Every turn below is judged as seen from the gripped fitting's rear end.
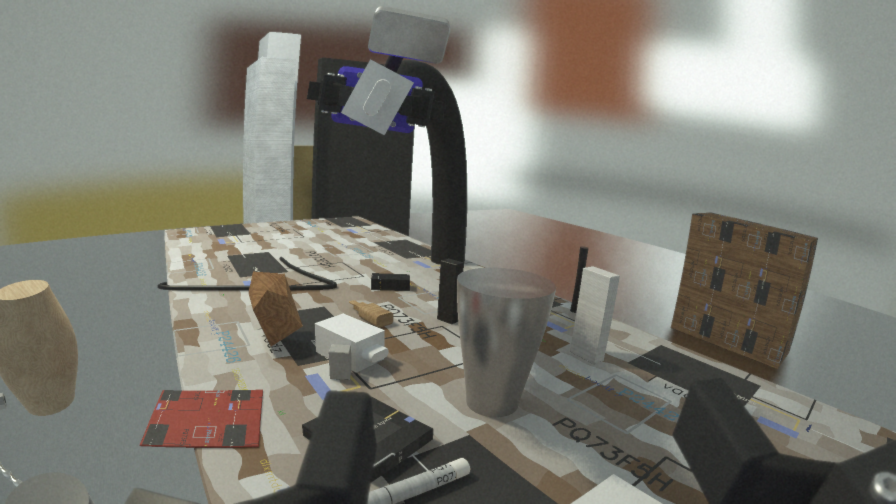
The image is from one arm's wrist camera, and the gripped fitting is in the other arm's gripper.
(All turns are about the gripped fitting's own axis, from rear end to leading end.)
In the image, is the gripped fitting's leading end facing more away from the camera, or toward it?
toward
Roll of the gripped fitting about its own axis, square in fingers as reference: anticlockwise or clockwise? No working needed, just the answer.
anticlockwise
